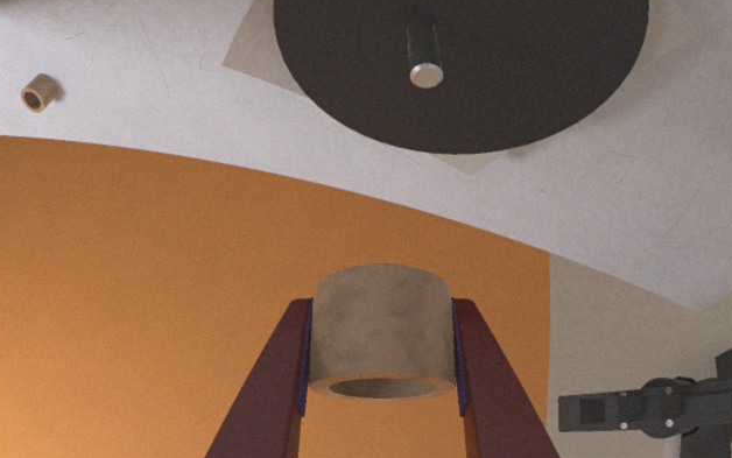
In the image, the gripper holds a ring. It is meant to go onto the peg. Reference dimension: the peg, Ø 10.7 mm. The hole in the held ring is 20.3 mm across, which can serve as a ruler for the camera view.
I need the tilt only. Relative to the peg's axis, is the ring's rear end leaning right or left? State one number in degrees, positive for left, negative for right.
0
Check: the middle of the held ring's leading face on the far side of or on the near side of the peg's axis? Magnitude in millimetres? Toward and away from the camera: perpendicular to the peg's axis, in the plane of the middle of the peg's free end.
near side, 10.2 mm
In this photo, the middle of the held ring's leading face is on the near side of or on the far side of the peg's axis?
near side
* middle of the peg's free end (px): (426, 77)
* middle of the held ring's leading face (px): (382, 294)
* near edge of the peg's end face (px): (426, 67)
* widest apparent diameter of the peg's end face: 26 px
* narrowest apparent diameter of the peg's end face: 20 px
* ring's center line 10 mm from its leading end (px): (382, 341)
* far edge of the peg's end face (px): (426, 87)
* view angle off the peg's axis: 38°
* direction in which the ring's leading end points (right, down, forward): [0.00, -0.95, 0.31]
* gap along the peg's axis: 81.9 mm
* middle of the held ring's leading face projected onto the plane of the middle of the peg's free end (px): (382, 55)
